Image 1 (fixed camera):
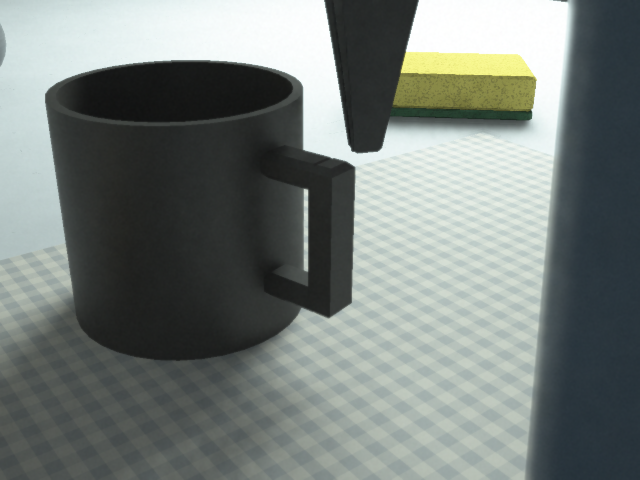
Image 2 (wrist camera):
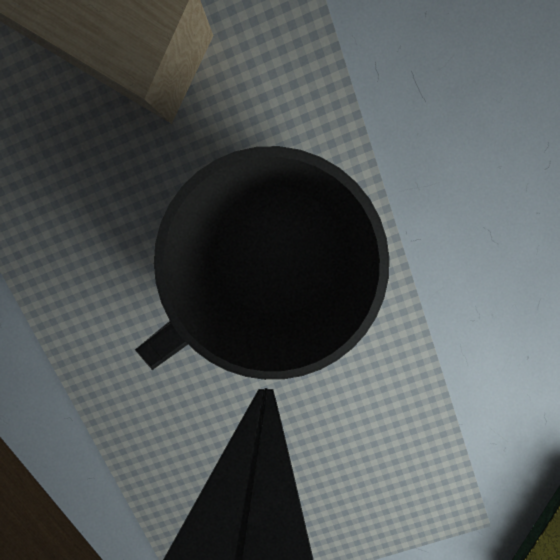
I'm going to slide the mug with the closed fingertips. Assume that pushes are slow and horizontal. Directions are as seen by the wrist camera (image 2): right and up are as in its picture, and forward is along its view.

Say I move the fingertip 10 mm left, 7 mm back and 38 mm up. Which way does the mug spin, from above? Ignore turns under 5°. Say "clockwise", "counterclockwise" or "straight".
clockwise

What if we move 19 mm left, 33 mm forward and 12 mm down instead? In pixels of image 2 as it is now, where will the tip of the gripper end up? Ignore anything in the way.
(236, 396)

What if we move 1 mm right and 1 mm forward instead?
(268, 397)

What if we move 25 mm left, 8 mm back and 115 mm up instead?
(212, 158)

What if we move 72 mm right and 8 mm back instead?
(418, 404)

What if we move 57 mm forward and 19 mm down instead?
(270, 393)

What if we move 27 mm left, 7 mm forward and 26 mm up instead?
(215, 341)

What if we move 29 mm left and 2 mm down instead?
(208, 400)
